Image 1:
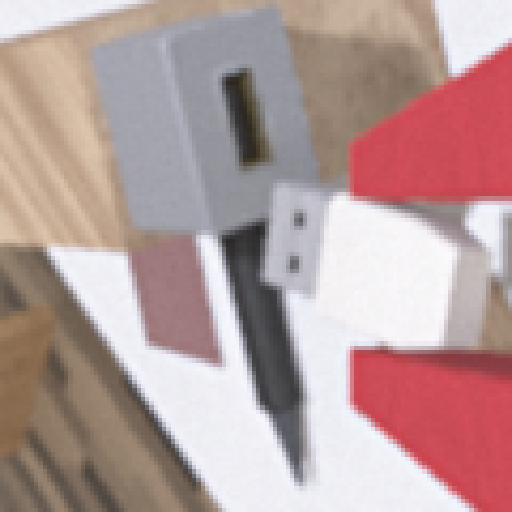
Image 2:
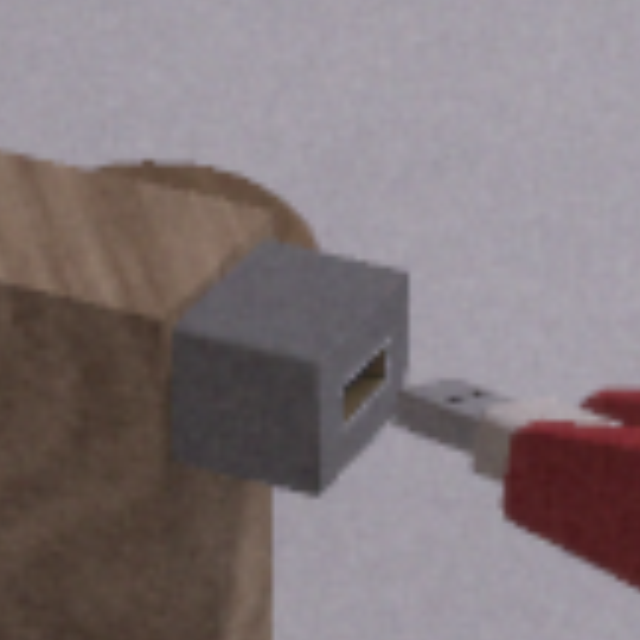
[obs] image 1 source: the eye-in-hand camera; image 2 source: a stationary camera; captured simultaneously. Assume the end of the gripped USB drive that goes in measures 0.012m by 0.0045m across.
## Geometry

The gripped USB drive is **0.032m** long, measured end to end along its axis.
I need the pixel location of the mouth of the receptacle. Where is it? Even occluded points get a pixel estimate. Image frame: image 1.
x=246, y=118
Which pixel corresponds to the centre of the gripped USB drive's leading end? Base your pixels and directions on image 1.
x=282, y=230
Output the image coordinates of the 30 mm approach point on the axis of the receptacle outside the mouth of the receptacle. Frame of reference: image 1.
x=393, y=111
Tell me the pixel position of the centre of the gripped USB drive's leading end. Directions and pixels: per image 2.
x=423, y=400
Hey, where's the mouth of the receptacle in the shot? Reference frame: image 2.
x=364, y=384
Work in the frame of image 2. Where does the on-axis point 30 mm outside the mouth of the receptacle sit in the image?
x=596, y=439
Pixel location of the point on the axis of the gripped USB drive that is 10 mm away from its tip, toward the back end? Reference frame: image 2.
x=493, y=427
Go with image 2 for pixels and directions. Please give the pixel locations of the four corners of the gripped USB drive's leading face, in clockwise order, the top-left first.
x=398, y=387, x=455, y=376, x=447, y=413, x=390, y=424
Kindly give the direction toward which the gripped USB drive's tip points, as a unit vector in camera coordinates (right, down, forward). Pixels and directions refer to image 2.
[-0.79, -0.38, 0.48]
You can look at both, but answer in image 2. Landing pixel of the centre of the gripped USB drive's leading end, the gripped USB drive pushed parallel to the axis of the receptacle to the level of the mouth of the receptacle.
x=321, y=376
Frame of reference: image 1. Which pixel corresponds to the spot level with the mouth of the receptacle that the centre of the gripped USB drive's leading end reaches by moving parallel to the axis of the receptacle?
x=223, y=227
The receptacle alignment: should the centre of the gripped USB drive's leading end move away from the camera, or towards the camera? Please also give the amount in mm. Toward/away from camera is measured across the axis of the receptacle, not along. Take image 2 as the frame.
14 mm away
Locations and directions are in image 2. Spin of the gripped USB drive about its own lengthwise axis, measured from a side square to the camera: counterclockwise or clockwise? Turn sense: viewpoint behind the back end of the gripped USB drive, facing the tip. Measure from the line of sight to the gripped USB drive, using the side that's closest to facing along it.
Counterclockwise
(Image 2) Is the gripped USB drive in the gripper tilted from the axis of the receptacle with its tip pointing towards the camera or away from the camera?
Away
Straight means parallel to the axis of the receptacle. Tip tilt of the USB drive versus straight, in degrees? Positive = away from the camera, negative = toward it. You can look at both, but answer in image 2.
+10.1°
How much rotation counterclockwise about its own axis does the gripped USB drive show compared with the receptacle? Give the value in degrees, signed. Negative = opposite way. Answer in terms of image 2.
-17.3
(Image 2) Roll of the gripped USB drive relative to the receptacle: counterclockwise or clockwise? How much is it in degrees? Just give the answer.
17.3 degrees clockwise
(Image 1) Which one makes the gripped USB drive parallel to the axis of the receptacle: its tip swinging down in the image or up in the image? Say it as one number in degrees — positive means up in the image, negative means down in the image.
-11.4
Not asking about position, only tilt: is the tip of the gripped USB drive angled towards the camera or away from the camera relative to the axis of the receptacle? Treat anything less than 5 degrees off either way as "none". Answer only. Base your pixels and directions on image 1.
none
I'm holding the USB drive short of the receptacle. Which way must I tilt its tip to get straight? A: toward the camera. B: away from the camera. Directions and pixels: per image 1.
B
